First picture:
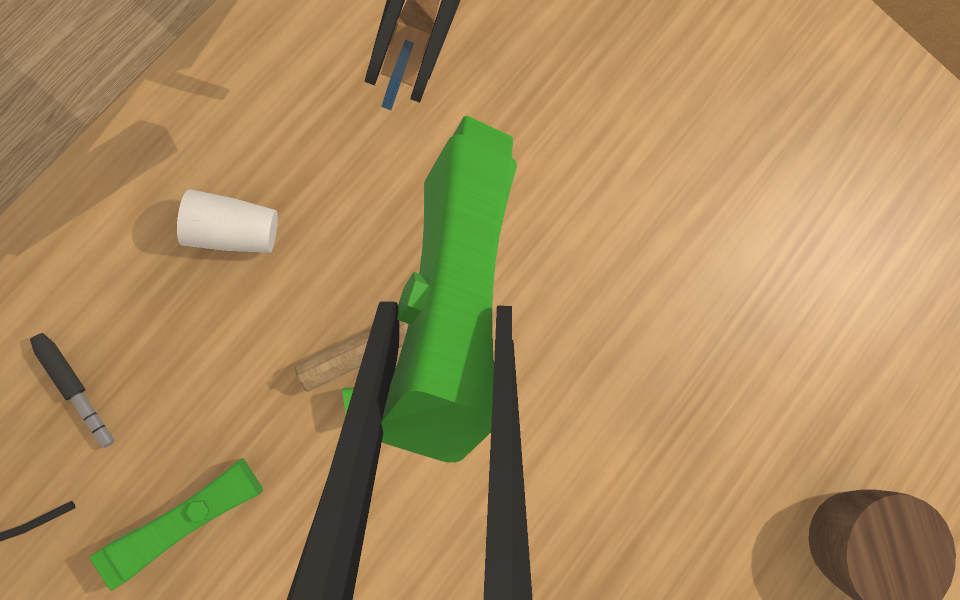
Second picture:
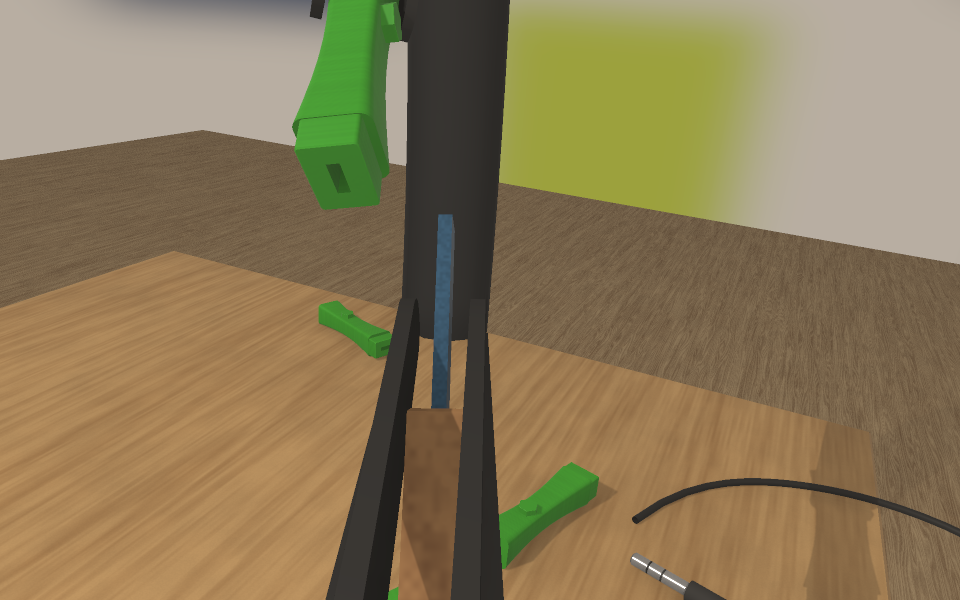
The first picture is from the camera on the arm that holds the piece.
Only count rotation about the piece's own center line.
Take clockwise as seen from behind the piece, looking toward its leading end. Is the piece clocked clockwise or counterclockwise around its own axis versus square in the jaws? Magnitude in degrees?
26° clockwise

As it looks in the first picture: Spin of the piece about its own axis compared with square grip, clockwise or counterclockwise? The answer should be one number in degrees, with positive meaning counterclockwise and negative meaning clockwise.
-26
